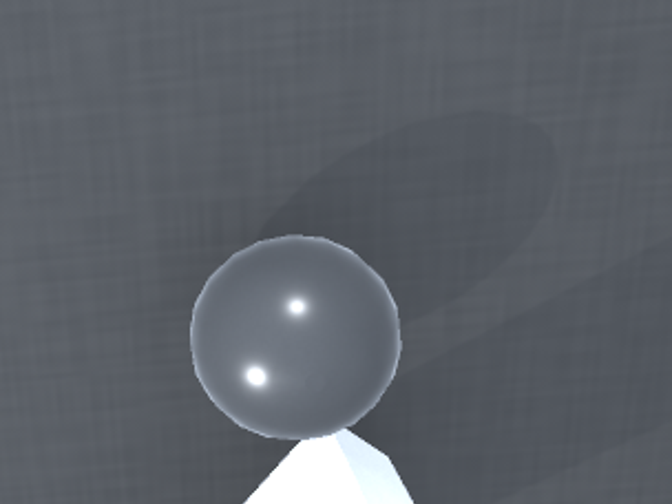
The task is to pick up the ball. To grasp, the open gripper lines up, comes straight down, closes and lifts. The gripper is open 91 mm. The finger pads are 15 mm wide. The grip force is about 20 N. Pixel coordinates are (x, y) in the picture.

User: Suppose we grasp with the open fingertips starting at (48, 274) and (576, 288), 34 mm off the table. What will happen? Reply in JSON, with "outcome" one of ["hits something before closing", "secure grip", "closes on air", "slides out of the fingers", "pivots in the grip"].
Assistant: {"outcome": "slides out of the fingers"}
